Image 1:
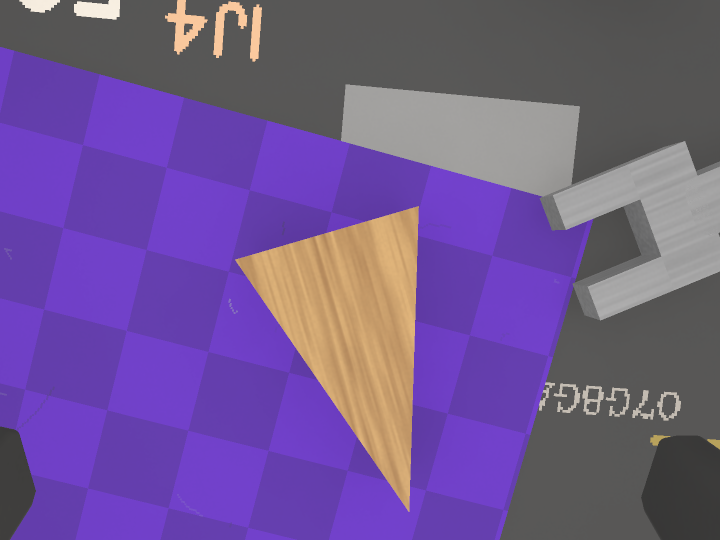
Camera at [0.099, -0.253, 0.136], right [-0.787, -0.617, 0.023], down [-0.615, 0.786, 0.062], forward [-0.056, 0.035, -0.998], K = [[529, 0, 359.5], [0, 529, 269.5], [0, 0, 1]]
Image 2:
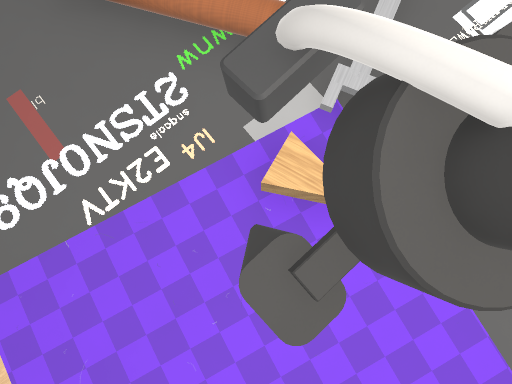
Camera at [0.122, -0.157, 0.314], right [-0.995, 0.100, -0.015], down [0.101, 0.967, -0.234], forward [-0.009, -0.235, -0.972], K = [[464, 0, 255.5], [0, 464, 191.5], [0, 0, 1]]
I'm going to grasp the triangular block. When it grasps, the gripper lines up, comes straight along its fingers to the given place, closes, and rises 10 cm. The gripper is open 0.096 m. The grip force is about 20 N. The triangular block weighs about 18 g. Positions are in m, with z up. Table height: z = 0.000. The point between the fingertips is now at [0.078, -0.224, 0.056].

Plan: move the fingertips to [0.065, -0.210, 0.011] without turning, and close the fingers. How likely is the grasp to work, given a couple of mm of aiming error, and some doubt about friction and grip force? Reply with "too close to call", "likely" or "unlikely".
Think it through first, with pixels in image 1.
Open fingertips: [148, 463] and [547, 467]
Their height above the table: 0.011 m
Way in: clear.
The fingers overlap it by 0.012 m from their tips.
Width at the pads: 0.006 m
Once gripped, the pads press on it about 20° from head-on.
Weight: about 18 g
Center of mass: [354, 320]
The pads can hold that.
Answer: likely

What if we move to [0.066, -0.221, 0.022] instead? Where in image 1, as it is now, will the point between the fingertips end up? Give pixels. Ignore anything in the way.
[380, 445]

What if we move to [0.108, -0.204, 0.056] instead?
[103, 453]

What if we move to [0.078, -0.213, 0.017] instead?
[315, 430]
